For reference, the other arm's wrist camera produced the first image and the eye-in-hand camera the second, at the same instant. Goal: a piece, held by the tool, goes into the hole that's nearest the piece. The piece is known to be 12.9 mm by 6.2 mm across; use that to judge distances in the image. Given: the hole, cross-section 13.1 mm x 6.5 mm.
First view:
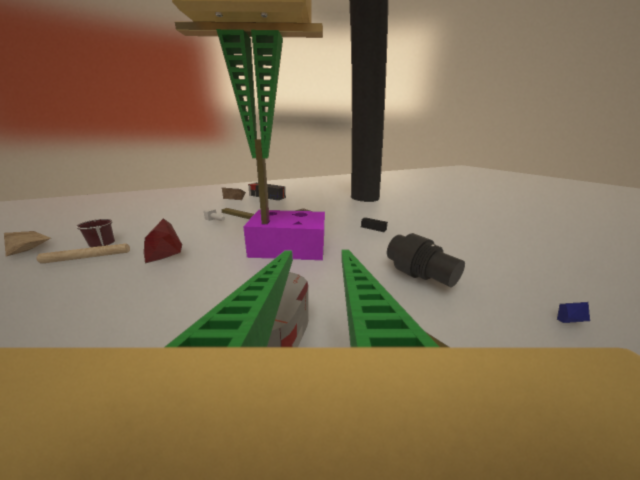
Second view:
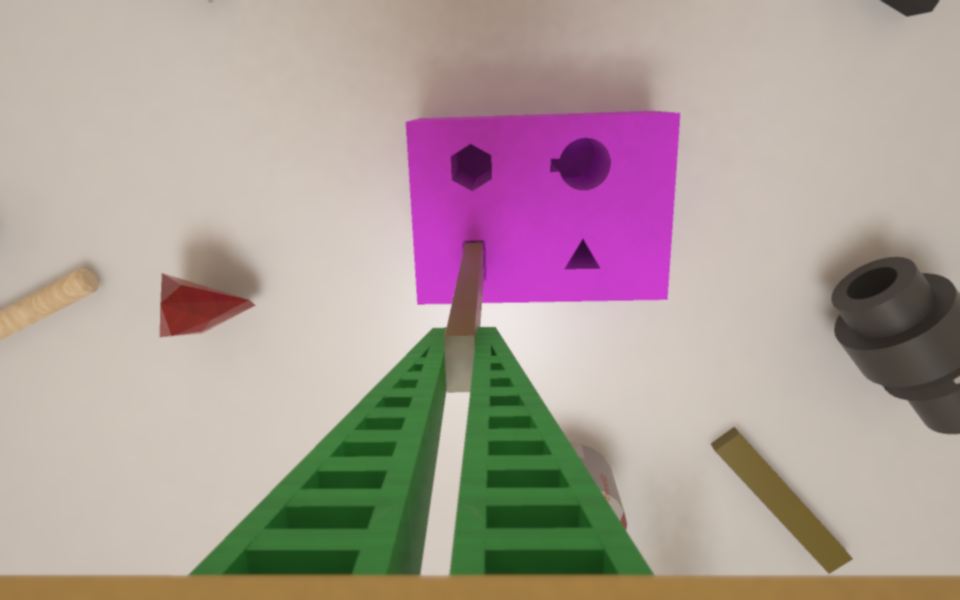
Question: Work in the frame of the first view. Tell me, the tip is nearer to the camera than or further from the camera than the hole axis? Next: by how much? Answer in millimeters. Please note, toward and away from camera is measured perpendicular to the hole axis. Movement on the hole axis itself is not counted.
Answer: 0.0 mm
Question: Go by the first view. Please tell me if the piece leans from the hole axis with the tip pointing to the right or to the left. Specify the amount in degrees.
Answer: 0°
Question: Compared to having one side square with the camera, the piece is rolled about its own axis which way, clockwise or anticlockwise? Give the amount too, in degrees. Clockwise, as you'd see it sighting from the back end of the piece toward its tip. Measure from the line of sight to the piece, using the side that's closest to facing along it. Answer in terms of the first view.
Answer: Unclear from this view: somewhere between 28° clockwise and 13° anticlockwise. A closer look or another angle would help.
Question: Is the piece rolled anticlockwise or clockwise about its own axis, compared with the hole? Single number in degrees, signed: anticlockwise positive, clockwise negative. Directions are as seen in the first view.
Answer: 0
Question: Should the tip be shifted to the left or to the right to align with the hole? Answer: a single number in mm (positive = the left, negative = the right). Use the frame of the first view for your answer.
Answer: 0.0
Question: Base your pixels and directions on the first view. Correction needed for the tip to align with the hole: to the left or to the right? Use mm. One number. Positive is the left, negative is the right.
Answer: 0.0
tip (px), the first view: (265,222)
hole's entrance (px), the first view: (265,222)
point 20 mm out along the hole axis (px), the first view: (264,205)
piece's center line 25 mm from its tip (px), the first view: (264,200)
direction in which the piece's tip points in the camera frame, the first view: [-0.02, 0.91, 0.41]
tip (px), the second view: (474,261)
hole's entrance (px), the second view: (474,261)
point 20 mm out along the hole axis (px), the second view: (472,277)
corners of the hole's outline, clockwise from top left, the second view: (464,242), (483,242), (484,279), (465,279)
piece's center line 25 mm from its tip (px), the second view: (471,281)
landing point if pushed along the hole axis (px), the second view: (474,261)
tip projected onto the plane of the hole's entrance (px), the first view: (265,222)
